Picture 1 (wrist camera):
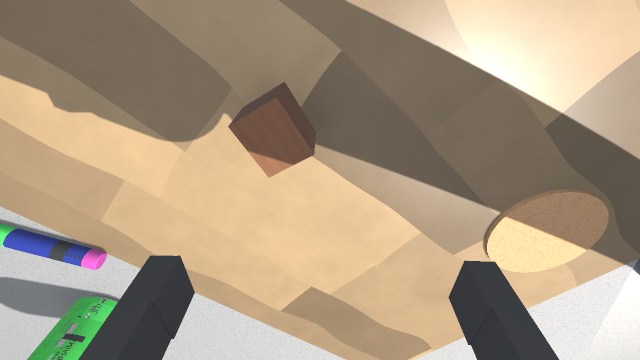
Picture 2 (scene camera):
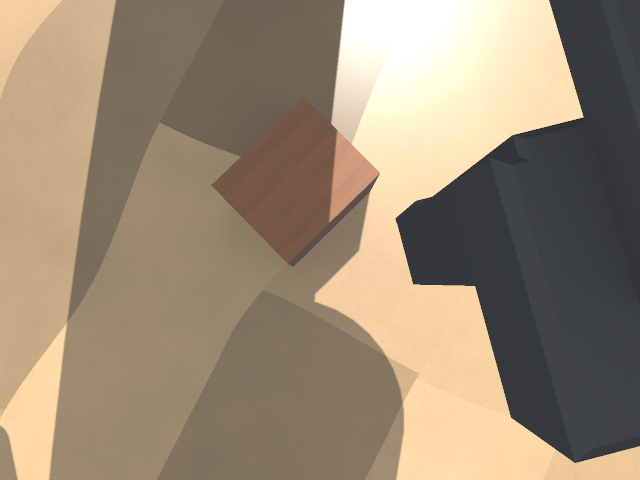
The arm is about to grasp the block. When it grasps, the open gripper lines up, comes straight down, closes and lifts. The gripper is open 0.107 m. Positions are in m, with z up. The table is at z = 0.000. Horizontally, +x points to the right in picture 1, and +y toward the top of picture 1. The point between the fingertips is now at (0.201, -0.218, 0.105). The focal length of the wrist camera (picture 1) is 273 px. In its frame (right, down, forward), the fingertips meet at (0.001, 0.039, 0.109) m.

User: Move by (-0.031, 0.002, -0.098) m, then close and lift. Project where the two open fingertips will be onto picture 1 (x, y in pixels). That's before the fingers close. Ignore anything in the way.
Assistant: (203, 155) and (356, 157)

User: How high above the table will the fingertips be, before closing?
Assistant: 0.008 m

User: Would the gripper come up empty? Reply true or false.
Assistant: true

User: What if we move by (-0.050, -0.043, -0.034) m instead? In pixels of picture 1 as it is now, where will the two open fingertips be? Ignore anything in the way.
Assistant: (147, 272) and (327, 275)

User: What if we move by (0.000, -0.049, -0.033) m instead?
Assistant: (232, 282) and (411, 285)

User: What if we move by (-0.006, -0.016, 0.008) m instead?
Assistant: (175, 314) and (438, 319)

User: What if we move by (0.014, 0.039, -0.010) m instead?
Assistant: (211, 180) and (513, 184)

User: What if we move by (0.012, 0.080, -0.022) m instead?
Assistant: (189, 49) and (539, 52)

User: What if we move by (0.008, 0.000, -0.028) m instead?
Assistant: (229, 227) and (449, 230)

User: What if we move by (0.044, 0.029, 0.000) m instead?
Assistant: (292, 221) and (608, 226)
